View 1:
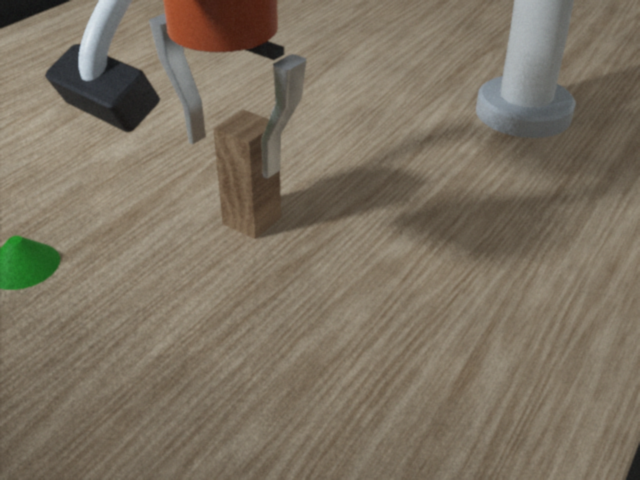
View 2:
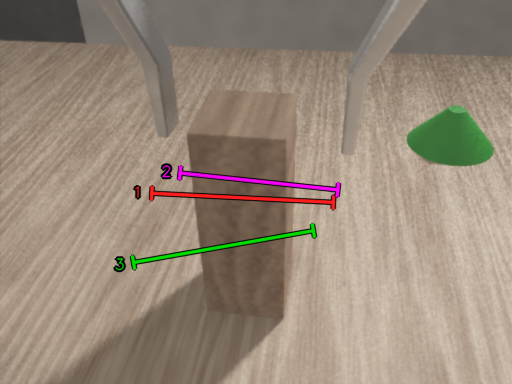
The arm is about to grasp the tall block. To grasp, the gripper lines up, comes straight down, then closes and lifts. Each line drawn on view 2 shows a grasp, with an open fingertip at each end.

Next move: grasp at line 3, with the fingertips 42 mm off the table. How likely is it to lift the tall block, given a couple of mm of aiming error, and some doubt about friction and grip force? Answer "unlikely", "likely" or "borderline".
unlikely
